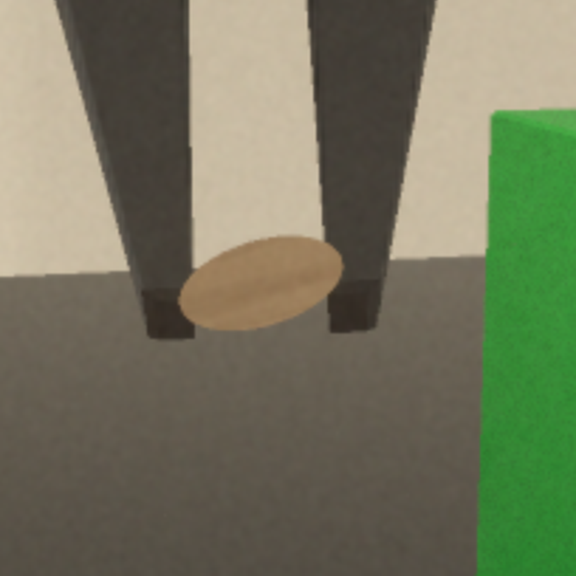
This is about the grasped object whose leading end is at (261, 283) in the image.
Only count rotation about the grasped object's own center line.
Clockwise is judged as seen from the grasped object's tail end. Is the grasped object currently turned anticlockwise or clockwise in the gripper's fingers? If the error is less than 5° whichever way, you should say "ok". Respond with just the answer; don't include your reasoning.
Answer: Clockwise
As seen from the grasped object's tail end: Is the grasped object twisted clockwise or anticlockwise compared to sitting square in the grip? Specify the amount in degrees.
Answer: Clockwise, 14°
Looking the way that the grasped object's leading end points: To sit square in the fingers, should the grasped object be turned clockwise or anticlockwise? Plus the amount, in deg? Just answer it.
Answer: Anticlockwise, 14°
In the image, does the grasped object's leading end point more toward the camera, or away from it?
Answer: Toward
